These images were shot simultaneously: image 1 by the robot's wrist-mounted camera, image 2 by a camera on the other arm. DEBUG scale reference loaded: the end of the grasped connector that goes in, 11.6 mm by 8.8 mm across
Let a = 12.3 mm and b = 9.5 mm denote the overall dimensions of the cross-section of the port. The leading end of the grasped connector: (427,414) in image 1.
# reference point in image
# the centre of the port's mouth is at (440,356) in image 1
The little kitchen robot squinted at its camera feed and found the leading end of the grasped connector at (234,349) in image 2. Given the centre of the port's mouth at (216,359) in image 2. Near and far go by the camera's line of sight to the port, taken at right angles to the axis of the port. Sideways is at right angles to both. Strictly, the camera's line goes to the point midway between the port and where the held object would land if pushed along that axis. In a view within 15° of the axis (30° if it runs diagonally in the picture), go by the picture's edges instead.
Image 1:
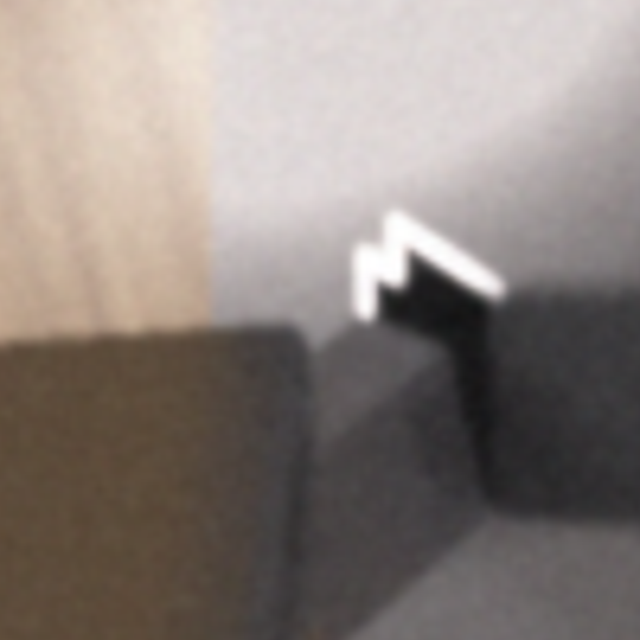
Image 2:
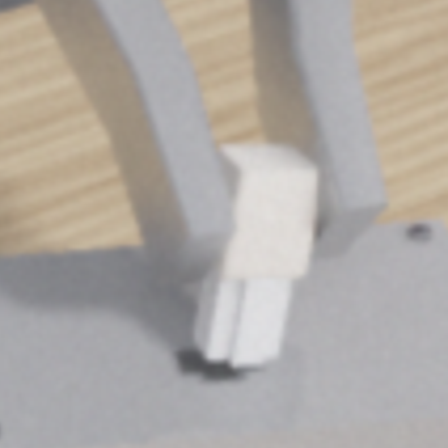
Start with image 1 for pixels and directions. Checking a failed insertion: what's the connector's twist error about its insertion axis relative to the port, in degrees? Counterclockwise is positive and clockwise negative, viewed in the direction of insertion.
9°
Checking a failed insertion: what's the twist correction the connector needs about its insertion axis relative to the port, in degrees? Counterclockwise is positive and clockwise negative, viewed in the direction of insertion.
-9°
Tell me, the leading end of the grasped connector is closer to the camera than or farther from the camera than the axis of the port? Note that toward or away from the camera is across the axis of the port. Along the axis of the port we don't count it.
farther
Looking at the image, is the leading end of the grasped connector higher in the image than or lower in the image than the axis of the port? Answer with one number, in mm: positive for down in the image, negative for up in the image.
2.5
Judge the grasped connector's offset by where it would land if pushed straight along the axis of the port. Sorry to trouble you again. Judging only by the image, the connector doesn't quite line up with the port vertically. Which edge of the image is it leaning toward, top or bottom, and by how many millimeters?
Bottom, 2.5 mm
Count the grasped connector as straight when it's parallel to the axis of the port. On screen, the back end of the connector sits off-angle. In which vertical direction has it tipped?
Down
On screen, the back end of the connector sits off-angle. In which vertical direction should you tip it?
Up
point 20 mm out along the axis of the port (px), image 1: (154,501)
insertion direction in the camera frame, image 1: [0.75, -0.22, 0.62]
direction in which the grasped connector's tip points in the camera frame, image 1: [0.68, -0.39, 0.62]
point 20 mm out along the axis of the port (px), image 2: (218,249)
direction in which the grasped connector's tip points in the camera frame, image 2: [-0.08, 0.89, 0.46]
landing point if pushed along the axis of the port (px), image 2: (234,356)
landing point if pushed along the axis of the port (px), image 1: (444,406)
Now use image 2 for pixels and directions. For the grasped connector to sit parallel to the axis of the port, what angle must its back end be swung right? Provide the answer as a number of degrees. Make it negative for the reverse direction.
-7
